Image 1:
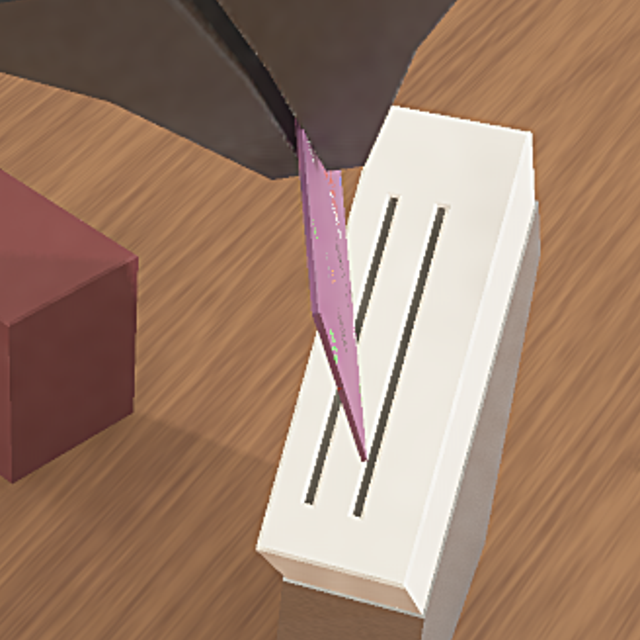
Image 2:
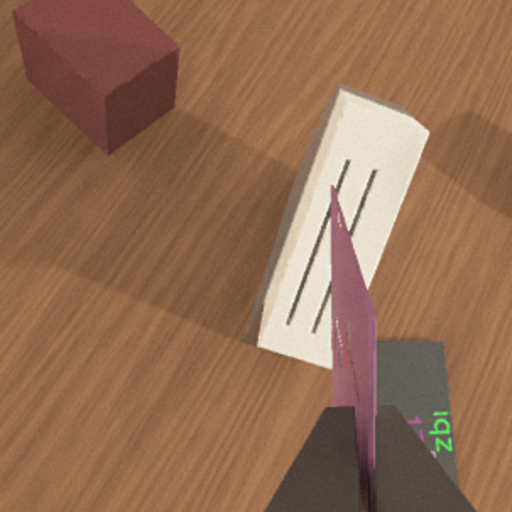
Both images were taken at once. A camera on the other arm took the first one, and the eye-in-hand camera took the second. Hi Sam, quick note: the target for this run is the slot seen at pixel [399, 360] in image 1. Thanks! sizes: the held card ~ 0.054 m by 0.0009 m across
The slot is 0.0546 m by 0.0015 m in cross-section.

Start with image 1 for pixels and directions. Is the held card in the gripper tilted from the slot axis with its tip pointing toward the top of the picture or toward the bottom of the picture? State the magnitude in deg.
Down, 0.2°
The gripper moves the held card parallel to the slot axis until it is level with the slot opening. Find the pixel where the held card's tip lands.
(372,348)
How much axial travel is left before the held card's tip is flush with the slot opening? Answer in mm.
41.4 mm
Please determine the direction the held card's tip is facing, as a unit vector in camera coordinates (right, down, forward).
[0.23, 0.17, 0.96]
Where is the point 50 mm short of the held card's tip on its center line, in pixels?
(321,178)
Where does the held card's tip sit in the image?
(348,284)
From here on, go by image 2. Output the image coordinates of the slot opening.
(343,254)
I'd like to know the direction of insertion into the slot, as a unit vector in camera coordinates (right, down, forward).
[-0.09, -0.28, 0.96]
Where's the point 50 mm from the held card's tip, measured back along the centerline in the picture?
(349,385)
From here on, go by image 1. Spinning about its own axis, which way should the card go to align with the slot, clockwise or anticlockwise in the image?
It should go clockwise.
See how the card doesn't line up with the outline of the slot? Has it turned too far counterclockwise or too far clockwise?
counterclockwise
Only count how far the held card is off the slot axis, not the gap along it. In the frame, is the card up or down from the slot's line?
It's up from the line in the frame.
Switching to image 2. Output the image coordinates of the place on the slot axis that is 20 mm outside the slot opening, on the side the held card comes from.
(346,275)
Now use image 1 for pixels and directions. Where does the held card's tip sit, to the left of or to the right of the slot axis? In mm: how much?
Left, 4.3 mm
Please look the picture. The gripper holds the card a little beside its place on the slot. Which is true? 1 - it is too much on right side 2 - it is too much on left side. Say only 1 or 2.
2
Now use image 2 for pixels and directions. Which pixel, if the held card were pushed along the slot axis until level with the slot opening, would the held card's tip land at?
(329,246)
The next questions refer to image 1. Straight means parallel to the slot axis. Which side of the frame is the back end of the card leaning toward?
Right
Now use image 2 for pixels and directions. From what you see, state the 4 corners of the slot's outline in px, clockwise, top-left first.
(371,171), (376,173), (315,332), (311,331)
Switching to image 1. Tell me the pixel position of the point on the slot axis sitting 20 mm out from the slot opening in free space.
(389,331)
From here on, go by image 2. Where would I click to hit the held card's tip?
(332,292)
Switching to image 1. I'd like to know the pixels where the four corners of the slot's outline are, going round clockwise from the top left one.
(436,210), (444,212), (361,512), (353,509)
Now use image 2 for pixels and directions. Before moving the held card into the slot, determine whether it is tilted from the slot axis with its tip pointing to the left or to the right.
Left
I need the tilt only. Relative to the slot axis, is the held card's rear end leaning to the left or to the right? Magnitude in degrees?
Right, 1.9°
